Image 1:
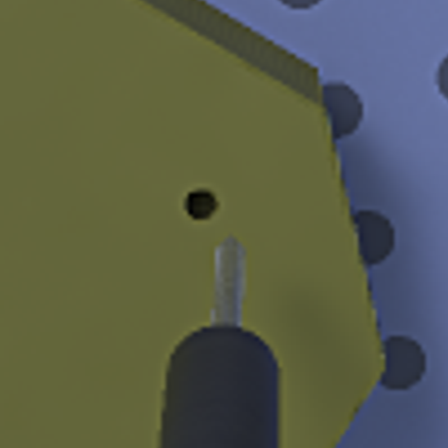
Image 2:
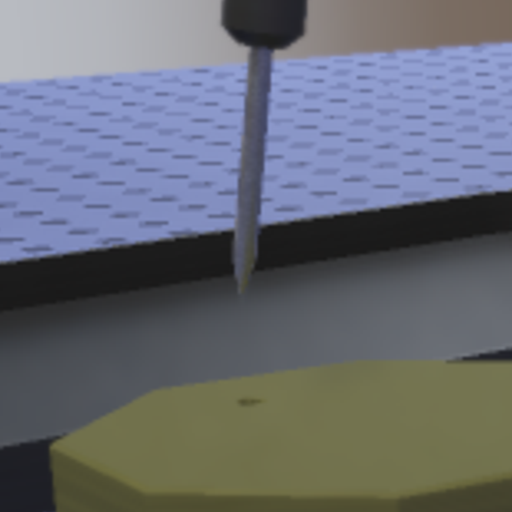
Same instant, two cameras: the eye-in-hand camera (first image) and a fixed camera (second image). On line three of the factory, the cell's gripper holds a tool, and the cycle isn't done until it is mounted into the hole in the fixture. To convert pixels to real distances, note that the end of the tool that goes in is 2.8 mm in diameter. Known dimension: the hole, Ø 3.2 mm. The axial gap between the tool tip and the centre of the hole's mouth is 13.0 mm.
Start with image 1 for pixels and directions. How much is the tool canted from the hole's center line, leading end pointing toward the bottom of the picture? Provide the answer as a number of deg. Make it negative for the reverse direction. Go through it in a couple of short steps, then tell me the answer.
Leading end at (231, 237)
30 mm back along its center line: (223, 364)
If it were straight, that would be at (229, 315)
The difference has a component of 49.8 px toward the bottom of the picture
At about 11.17 px/mm, that's 49.8 / 11.17 = 4.5 mm
Its rear end leans asin(4.5 / 30) = 9° that way, so its leading end points toward the top of the picture
Answer: -9
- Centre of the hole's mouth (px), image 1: (201, 205)
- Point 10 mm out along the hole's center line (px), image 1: (199, 227)
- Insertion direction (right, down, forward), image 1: [-0.05, -0.30, 0.95]
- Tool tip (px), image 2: (241, 292)
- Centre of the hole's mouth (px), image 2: (251, 401)
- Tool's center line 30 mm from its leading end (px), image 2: (261, 50)
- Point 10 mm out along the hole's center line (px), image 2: (245, 321)
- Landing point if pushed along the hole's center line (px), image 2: (250, 395)
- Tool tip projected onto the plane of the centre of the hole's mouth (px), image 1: (232, 208)
